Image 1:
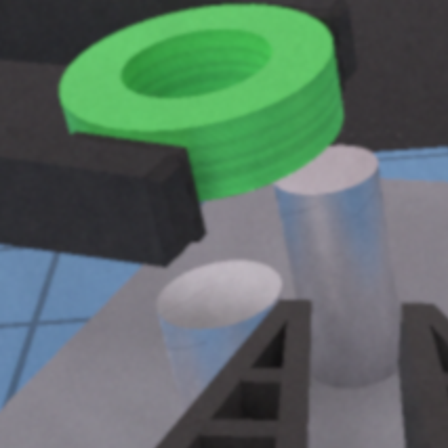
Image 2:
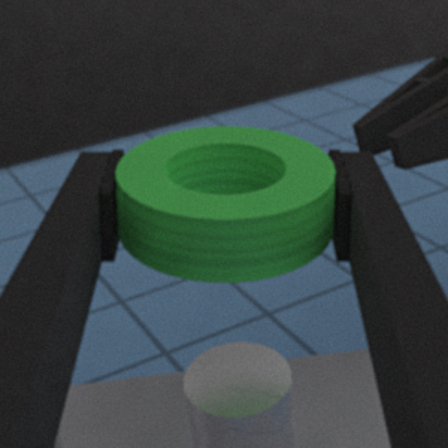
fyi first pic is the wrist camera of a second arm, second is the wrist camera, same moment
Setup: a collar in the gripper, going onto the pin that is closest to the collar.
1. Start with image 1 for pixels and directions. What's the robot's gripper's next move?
Swing the collar's rear end 5 deg to the far side, pivoting on its leading end. Shift the collar 4.1 mm left and 3.3 mm to the far side. Then guide it straight on.
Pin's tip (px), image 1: [218, 293]
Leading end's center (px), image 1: [211, 131]
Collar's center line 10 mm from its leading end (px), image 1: [198, 70]
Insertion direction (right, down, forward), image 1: [0.15, 0.89, 0.44]
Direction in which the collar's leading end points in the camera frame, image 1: [0.13, 0.84, 0.52]
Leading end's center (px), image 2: [225, 225]
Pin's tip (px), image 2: [237, 377]
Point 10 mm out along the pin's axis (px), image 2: [233, 331]
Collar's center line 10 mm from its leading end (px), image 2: [225, 174]
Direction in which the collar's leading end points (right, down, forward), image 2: [0.00, 0.97, 0.25]
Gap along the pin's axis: 28.4 mm
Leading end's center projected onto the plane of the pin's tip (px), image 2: [237, 358]
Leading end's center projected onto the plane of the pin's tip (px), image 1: [246, 298]
